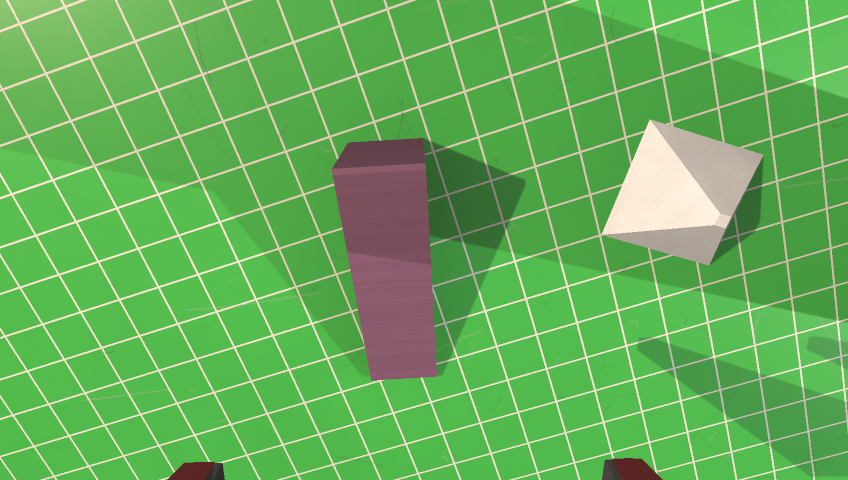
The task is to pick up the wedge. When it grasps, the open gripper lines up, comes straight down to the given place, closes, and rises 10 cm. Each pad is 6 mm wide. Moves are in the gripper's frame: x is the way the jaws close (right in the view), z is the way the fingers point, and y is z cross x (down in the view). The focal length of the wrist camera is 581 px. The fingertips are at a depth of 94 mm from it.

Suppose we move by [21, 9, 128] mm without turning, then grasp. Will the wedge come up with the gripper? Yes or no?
No

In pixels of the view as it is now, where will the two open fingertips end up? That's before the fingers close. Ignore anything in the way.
[389, 250] and [551, 250]

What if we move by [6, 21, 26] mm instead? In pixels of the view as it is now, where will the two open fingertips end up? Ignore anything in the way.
[300, 465] and [581, 463]

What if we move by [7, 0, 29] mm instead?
[301, 376] and [593, 374]

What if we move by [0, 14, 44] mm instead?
[287, 392] and [540, 390]

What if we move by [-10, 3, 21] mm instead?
[210, 410] and [519, 408]

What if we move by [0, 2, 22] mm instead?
[260, 404] and [567, 402]
